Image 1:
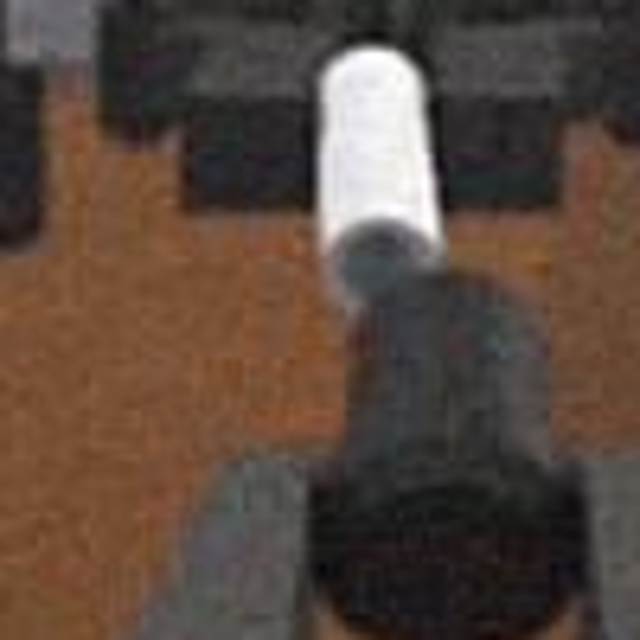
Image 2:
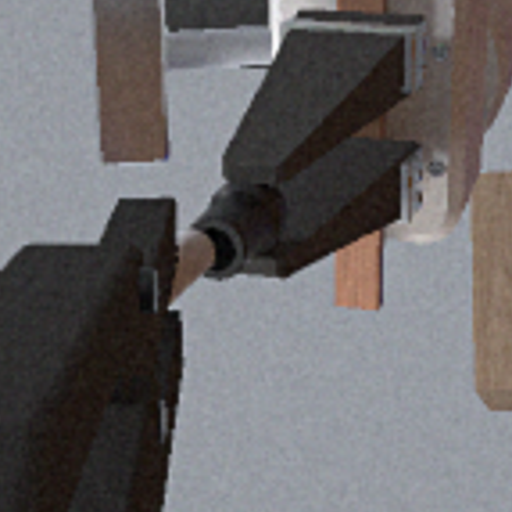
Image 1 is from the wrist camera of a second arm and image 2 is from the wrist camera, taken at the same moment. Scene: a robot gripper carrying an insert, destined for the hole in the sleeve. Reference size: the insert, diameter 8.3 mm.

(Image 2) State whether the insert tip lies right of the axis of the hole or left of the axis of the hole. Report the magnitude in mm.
1.1 mm right
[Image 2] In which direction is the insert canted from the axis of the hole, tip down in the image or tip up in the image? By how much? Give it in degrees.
3.2 degrees down
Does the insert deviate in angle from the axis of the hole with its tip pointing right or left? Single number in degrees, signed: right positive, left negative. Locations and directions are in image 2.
-1.0
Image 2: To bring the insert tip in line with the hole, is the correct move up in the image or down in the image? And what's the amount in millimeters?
4.7 mm down
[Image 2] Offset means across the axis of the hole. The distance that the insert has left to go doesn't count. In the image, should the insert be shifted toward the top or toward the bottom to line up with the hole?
Toward the bottom
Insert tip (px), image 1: [381, 268]
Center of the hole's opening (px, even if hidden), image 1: [447, 351]
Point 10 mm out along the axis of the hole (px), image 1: [447, 278]
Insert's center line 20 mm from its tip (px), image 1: [373, 150]
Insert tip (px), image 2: [192, 251]
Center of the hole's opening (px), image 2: [213, 249]
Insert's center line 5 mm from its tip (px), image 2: [182, 260]
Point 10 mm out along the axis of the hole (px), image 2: [194, 268]
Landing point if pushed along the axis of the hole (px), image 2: [218, 226]
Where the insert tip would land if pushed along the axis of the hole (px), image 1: [376, 366]
